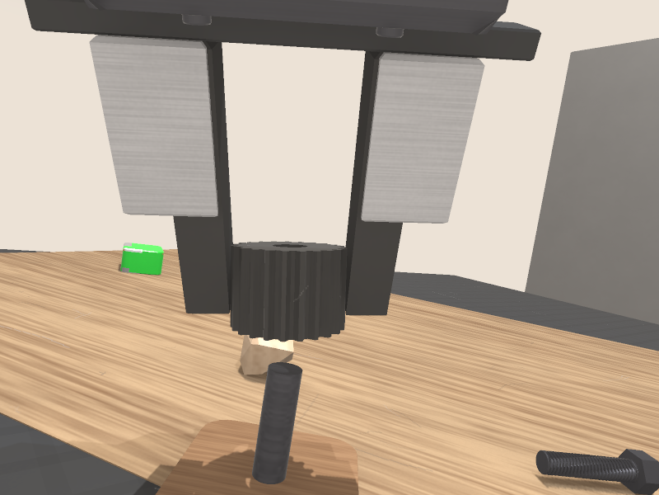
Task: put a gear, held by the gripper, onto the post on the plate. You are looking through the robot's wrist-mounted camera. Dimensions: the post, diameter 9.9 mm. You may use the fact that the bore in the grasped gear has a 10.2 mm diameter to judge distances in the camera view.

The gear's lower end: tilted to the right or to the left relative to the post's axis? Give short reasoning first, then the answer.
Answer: Lower end at (288,325)
20 mm back along its center line: (289,257)
If it were straight, that would be at (298,257)
The difference has a component of 8.8 px to the left
At about 3.47 px/mm, that's 8.8 / 3.47 = 2.5 mm
Its top leans asin(2.5 / 20) = 7° that way, so its lower end points to the right
Final answer: right
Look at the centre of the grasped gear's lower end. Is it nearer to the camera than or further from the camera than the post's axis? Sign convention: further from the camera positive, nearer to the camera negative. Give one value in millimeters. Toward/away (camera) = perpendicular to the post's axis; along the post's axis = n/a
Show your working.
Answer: Lower end at (288,325), post at (285,368)
Gap along the axis ≈ 11.6 mm
Pushed straight on, it lands at (282,363)
Its miss has a component of 4.3 px further from the camera
Scale that way ≈ 1.18 px/mm
Offset = 4.3 / 1.18 = 3.6 mm
Final answer: 3.6
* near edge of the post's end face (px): (284,374)
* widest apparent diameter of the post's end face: 35 px
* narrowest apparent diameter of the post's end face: 12 px
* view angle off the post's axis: 70 degrees
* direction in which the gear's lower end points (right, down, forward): [-0.03, 1.00, 0.09]
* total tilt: 7 degrees
